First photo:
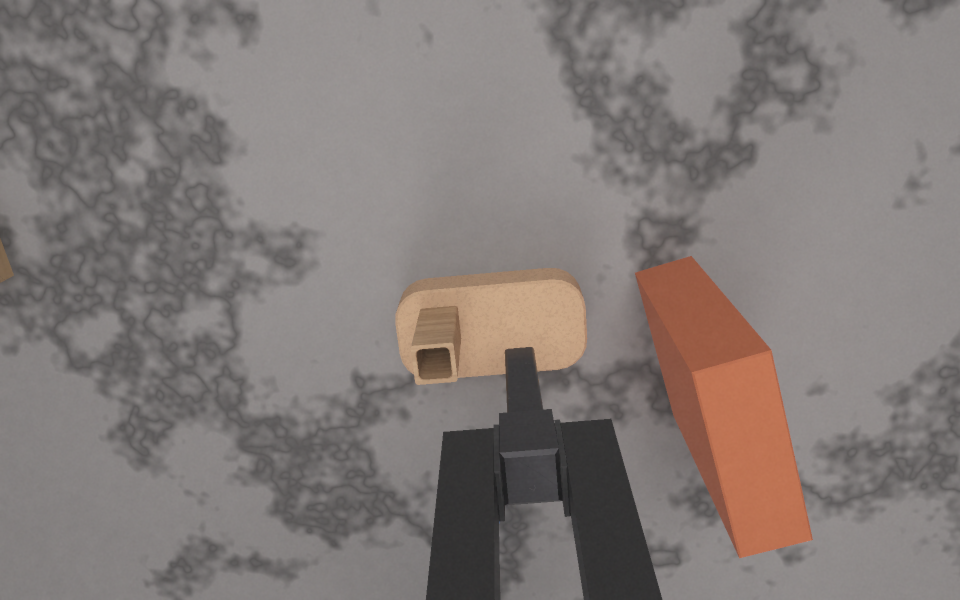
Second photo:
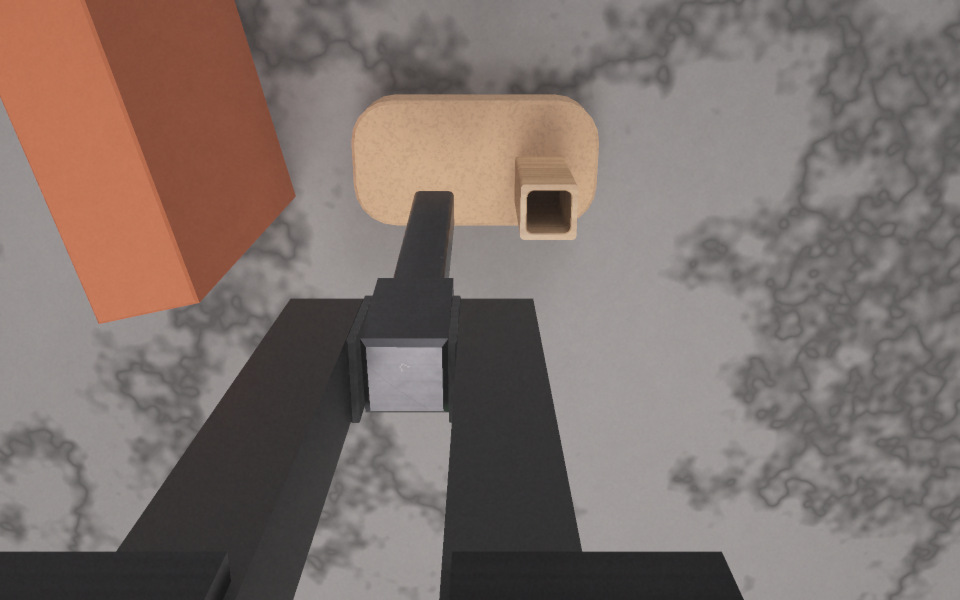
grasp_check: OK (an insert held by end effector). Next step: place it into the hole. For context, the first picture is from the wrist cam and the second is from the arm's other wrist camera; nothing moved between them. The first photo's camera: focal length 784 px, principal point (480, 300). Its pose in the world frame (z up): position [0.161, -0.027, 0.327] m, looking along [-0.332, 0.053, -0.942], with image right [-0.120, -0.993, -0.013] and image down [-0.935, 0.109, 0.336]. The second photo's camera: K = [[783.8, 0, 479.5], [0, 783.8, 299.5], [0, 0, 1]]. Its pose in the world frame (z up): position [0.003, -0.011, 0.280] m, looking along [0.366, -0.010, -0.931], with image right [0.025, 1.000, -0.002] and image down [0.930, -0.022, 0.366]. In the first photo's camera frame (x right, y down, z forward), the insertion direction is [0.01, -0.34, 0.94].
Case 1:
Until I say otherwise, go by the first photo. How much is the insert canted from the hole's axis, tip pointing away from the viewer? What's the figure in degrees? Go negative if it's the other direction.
4.3
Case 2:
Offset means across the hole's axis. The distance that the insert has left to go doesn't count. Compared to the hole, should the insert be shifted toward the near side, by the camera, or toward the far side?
Toward the far side, 2.8 mm.
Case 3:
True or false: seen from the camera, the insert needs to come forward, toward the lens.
False
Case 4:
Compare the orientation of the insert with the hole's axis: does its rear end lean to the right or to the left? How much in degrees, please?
left, 0.4 degrees
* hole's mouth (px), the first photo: (434, 363)
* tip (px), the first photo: (520, 361)
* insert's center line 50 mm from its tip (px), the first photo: (526, 424)
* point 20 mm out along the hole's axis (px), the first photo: (429, 390)
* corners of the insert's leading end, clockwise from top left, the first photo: (504, 349), (533, 346), (536, 374), (506, 376)
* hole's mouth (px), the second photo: (548, 212)
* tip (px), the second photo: (434, 210)
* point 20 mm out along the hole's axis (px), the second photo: (556, 235)
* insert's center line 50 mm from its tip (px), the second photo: (419, 296)
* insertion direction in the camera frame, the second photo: [0.00, -0.37, 0.93]
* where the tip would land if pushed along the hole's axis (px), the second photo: (434, 208)
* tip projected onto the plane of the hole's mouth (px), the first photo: (520, 359)
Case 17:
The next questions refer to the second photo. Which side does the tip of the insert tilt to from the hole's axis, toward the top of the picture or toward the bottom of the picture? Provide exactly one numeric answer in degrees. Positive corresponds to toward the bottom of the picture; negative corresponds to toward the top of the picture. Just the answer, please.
-4.4
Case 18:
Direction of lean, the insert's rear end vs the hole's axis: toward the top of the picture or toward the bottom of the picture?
down
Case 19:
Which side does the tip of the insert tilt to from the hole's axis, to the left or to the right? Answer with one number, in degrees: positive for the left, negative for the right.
-0.2
